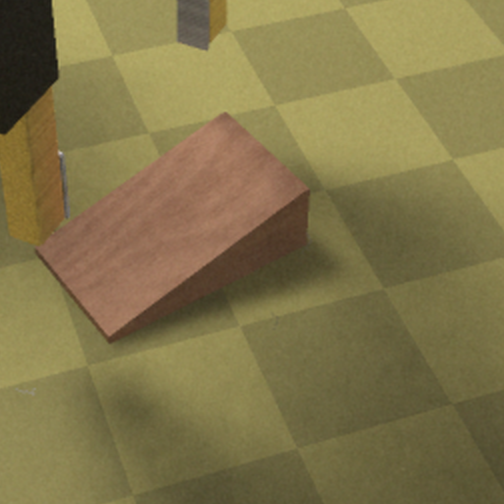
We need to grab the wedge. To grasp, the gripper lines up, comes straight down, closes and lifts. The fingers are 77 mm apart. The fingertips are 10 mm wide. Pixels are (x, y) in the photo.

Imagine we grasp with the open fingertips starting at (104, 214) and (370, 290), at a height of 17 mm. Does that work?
No
